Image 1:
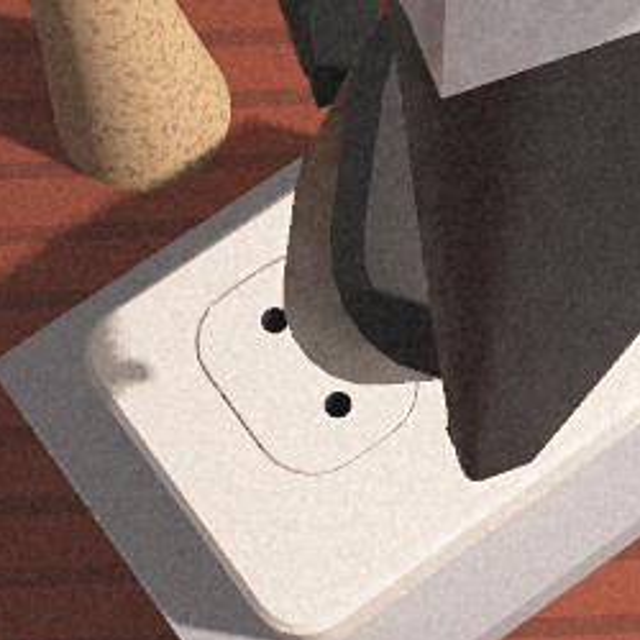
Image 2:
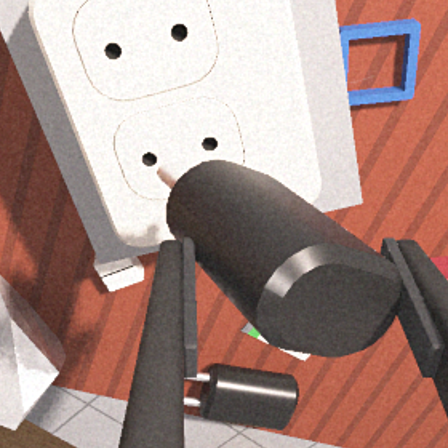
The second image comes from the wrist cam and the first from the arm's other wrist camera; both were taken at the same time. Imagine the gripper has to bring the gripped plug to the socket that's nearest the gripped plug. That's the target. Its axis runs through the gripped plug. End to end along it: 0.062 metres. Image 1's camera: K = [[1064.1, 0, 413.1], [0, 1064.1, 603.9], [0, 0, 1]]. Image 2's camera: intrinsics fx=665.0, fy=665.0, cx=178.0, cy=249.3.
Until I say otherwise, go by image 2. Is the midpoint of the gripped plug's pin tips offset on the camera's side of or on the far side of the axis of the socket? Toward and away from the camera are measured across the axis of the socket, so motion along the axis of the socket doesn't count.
camera's side
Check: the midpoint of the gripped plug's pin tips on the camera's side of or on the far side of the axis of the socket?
camera's side
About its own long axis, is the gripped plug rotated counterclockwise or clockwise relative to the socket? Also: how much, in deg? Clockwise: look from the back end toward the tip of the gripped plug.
clockwise, 43 degrees
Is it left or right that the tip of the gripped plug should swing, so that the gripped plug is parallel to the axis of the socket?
right
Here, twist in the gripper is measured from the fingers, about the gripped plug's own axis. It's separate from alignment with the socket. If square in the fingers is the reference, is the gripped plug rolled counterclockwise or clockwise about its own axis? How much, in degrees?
clockwise, 26 degrees
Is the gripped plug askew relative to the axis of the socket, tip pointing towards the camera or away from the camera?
away
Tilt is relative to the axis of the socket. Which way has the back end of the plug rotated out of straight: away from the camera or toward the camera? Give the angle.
Toward the camera, 4°
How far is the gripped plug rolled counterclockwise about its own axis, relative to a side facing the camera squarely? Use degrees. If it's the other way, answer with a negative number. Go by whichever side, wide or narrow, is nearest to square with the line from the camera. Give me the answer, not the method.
+20
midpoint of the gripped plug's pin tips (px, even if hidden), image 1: (351, 269)
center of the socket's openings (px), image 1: (306, 362)
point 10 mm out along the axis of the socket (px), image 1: (300, 339)
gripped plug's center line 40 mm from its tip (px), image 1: (413, 223)
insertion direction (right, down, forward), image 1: [0.00, 0.16, 0.99]
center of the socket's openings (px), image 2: (179, 151)
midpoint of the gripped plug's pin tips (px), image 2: (195, 181)
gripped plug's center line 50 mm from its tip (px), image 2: (303, 277)
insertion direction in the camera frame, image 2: [-0.01, -0.57, 0.82]
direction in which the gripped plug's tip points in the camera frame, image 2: [-0.39, -0.45, 0.80]
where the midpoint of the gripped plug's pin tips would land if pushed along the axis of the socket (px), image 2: (192, 123)
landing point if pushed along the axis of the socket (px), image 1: (363, 363)
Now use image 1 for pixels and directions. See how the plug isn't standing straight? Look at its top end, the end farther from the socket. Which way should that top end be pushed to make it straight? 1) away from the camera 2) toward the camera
1
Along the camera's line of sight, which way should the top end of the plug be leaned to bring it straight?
Away from the camera
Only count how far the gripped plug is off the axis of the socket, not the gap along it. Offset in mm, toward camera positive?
2 mm
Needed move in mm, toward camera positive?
-2 mm
